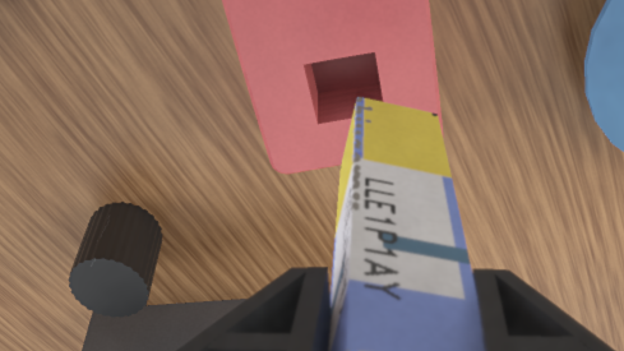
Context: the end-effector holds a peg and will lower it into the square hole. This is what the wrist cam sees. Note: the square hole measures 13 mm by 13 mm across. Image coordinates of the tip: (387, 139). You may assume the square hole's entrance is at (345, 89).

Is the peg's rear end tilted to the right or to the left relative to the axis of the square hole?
left

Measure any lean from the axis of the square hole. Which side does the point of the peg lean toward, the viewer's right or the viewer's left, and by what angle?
The viewer's right, 3°

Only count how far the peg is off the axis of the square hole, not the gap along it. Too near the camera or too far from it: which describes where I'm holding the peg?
Too near the camera.

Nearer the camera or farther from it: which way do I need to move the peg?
Farther from it.

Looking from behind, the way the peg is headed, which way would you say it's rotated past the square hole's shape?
Clockwise.

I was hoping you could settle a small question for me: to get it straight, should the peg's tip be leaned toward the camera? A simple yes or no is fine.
Yes

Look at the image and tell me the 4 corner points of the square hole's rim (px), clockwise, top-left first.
(303, 64), (375, 52), (385, 112), (317, 124)

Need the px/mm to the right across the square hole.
5.5

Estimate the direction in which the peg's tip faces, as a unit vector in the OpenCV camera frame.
[-0.02, -0.63, 0.78]

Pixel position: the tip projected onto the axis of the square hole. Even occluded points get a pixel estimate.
(349, 155)

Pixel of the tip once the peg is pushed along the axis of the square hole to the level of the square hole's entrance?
(377, 74)

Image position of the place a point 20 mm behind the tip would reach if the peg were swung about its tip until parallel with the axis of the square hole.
(400, 223)
